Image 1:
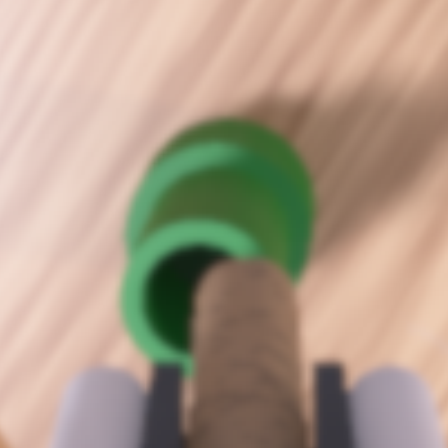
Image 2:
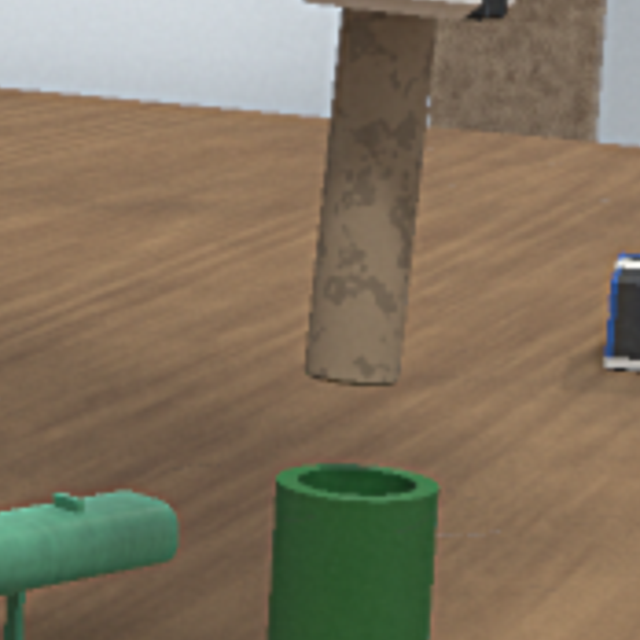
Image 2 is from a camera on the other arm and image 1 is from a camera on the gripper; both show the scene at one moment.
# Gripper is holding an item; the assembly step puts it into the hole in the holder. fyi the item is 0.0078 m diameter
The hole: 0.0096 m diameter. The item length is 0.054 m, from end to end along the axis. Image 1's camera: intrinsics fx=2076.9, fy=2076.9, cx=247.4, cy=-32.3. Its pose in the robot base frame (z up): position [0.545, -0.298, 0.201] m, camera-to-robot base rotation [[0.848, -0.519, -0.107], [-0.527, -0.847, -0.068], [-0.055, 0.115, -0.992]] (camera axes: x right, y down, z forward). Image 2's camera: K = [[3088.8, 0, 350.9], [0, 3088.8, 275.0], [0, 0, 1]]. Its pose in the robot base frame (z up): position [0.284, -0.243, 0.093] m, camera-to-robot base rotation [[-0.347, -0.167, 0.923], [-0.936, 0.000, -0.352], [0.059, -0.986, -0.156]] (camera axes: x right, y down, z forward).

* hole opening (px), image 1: (199, 300)
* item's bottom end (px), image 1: (247, 304)
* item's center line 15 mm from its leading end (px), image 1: (247, 371)
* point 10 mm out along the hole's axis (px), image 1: (189, 336)
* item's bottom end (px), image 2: (351, 379)
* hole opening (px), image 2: (357, 482)
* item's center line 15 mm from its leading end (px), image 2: (370, 196)
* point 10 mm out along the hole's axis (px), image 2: (365, 359)
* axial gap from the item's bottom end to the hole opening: 7.5 mm
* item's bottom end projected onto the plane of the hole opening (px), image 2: (345, 468)
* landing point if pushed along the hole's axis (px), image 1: (253, 278)
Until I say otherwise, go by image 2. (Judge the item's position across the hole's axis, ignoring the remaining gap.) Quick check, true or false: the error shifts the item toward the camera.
False
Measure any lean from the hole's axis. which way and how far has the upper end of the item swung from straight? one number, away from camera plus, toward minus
+3°
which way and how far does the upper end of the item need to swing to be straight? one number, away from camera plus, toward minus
-3°
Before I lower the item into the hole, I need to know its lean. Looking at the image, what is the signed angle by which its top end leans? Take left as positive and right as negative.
-3°
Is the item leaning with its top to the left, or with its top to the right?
Top to the right
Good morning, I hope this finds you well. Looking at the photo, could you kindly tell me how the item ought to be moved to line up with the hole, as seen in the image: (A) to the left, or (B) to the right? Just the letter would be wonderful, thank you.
B
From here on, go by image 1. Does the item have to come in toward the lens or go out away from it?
out
